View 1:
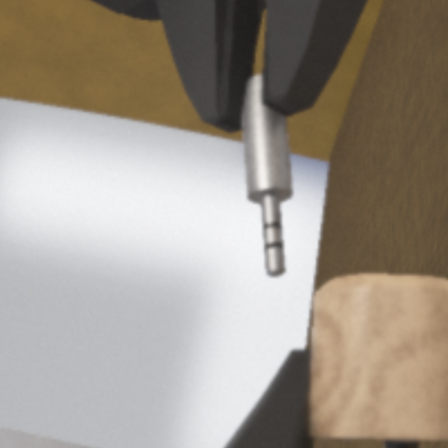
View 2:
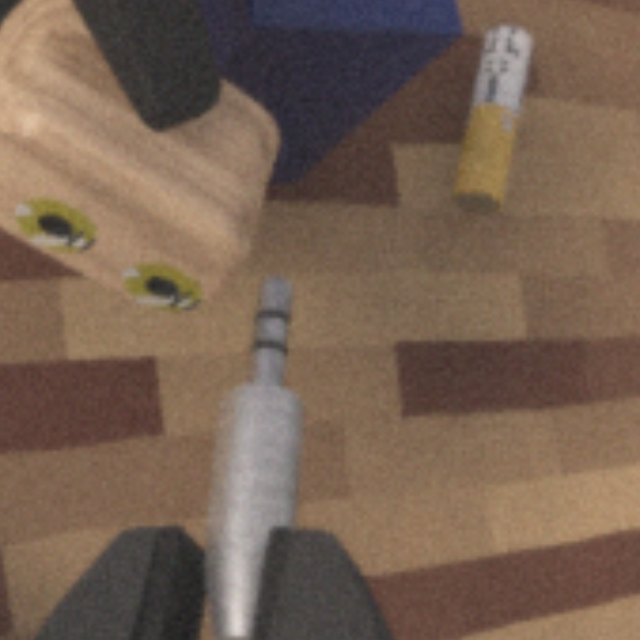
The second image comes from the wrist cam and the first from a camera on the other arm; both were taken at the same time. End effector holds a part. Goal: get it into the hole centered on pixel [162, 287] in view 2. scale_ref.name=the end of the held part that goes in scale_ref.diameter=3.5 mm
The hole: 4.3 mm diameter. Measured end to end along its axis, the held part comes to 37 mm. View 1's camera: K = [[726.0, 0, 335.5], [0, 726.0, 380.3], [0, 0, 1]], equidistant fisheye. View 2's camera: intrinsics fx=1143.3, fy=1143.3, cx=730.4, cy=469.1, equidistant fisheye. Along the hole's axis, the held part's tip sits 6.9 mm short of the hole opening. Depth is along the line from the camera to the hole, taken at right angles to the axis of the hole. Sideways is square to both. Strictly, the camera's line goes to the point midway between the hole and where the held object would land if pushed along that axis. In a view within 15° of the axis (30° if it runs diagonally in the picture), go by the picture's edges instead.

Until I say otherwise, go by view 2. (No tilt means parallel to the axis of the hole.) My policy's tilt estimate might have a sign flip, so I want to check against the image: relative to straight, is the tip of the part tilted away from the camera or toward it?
The tip is tilted away from the camera.
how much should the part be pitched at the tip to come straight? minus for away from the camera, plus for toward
+6°
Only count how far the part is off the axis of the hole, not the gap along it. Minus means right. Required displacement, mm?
11.7 mm
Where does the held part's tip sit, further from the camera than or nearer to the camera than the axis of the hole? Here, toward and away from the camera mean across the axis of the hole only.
nearer
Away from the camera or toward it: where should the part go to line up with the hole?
Away from it
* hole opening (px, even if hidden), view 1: (404, 317)
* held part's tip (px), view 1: (276, 275)
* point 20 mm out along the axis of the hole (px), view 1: (406, 197)
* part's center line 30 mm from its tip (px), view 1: (264, 114)
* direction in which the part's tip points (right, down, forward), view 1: [0.09, 0.99, -0.12]
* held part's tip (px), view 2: (276, 284)
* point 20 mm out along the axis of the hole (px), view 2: (118, 449)
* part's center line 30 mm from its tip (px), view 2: (249, 570)
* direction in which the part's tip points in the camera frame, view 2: [-0.12, -0.88, 0.47]
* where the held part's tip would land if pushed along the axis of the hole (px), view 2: (291, 228)
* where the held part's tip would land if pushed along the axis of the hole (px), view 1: (274, 317)
